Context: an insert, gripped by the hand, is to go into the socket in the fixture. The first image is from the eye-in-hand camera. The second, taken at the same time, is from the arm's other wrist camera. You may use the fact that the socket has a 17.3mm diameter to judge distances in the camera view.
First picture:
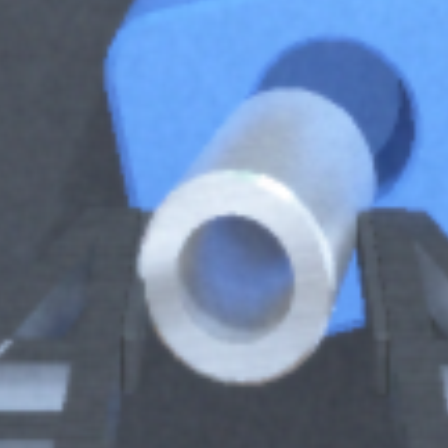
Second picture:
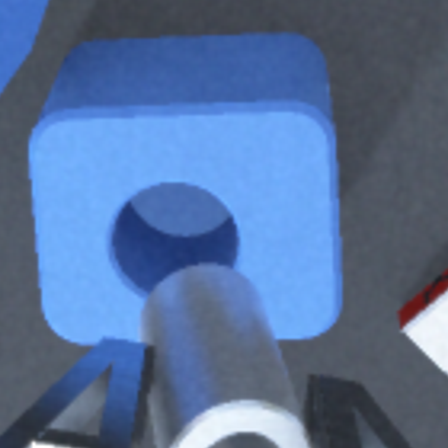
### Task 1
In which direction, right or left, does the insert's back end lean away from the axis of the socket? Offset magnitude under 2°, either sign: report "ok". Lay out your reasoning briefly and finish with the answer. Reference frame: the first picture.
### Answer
Tip at [291, 175]
20 mm back along its center line: [248, 253]
If it were straight, that would be at [297, 241]
The difference has a component of 48.6 px left
At about 12.44 px/mm, that's 48.6 / 12.44 = 3.9 mm
Its back end leans asin(3.9 / 20) = 11° that way, so its tip points right
=> left

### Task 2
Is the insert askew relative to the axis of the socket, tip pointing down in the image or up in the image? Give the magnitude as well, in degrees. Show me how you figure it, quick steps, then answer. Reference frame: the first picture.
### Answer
Tip at [291, 175]
20 mm back along its center line: [248, 253]
If it were straight, that would be at [297, 241]
The difference has a component of 12.9 px down in the image
At about 13.39 px/mm, that's 12.9 / 13.39 = 1.0 mm
Its back end leans asin(1.0 / 20) = 3° that way, so its tip points up in the image
=> up, 3°
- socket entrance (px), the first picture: [331, 129]
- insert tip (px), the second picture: [202, 324]
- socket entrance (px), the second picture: [175, 244]
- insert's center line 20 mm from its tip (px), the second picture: [230, 436]
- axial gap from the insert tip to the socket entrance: 16.9 mm
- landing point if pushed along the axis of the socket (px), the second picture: [209, 247]
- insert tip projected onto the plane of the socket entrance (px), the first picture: [288, 132]
